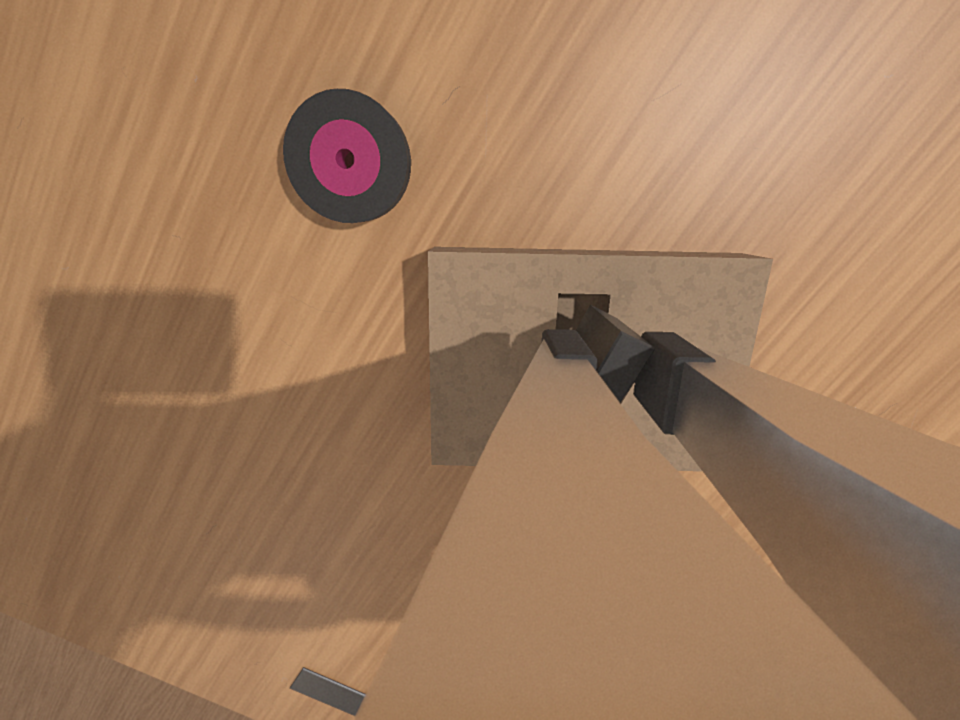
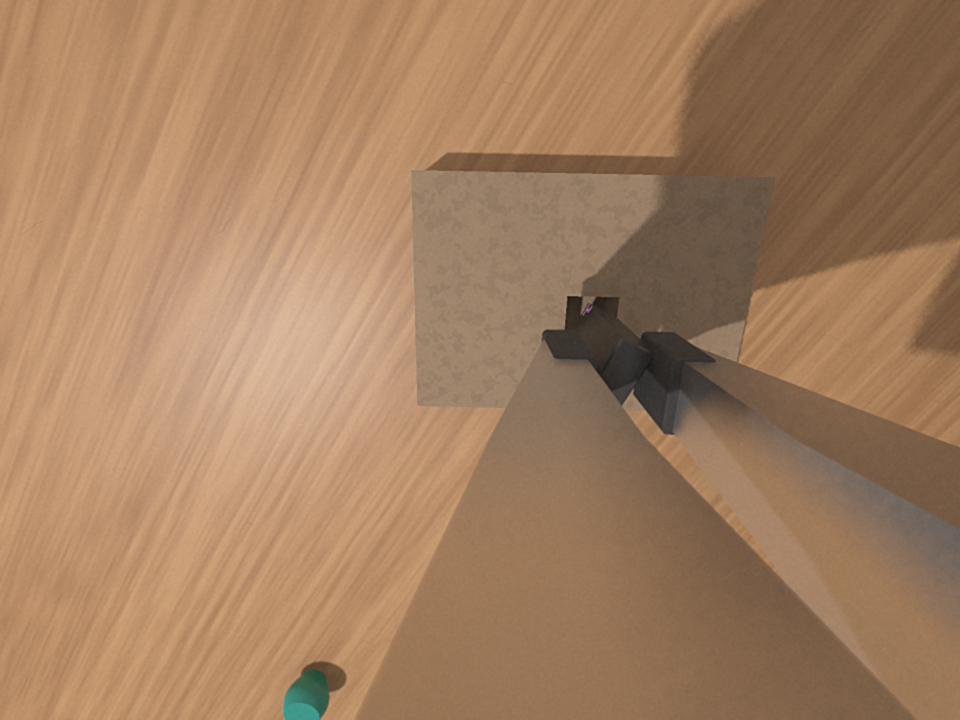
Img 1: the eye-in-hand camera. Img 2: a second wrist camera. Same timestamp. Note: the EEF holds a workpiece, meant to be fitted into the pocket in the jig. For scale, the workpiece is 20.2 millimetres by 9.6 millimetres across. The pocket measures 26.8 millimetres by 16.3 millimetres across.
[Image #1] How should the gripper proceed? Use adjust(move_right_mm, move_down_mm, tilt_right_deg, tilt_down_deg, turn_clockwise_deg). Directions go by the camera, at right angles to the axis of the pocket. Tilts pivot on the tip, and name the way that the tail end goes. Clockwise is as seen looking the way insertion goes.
adjust(-1.8, -0.8, 1, 2, -25)
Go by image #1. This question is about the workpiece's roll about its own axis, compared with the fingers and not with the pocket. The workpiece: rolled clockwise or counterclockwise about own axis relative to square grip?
Clockwise
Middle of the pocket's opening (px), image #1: (580, 335)
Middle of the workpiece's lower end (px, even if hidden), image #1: (587, 339)
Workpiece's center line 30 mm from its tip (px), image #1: (611, 368)
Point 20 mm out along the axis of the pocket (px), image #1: (594, 354)
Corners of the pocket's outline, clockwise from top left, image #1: (558, 293), (610, 294), (601, 375), (552, 374)
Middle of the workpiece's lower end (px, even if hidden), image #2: (584, 336)
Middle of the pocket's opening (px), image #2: (589, 338)
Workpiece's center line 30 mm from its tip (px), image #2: (610, 372)
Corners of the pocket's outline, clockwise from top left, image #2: (567, 296), (619, 297), (610, 377), (560, 376)
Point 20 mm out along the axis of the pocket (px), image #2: (604, 357)
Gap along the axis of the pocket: 1.7 mm
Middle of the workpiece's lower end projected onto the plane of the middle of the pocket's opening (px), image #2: (583, 335)
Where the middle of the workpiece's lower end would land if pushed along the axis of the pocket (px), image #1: (585, 337)
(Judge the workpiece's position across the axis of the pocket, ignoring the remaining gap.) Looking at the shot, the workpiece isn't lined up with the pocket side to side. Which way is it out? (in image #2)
Left
